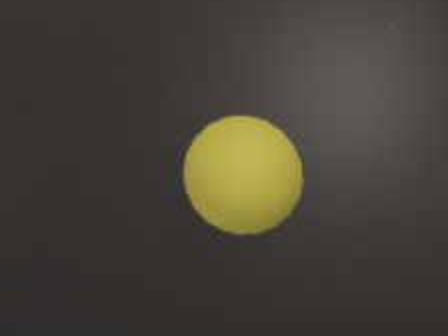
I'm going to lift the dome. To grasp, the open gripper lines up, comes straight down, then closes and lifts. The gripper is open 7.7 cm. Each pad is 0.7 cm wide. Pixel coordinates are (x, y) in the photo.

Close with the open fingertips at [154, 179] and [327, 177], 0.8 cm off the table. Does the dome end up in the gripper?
Yes
